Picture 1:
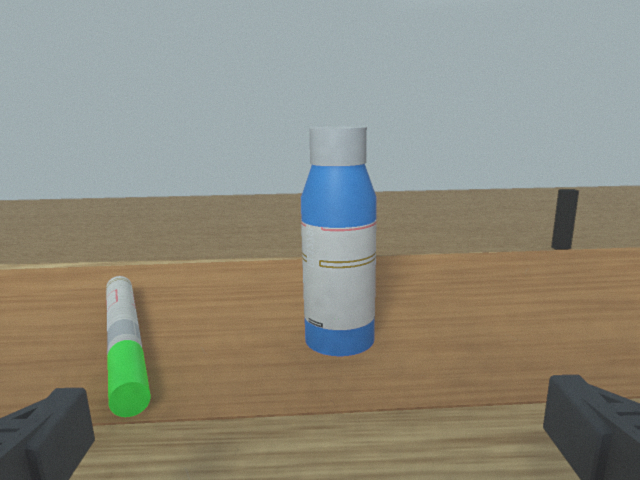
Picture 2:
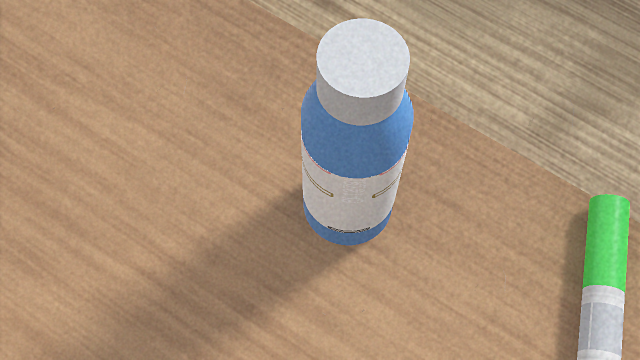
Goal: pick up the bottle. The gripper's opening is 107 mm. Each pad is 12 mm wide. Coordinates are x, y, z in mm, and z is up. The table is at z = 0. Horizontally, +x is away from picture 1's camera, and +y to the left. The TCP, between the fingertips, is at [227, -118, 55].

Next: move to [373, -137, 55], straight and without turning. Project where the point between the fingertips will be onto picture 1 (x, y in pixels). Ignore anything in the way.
[354, 238]

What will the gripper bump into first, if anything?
Nothing

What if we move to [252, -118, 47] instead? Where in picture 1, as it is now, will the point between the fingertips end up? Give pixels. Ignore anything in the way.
[320, 379]
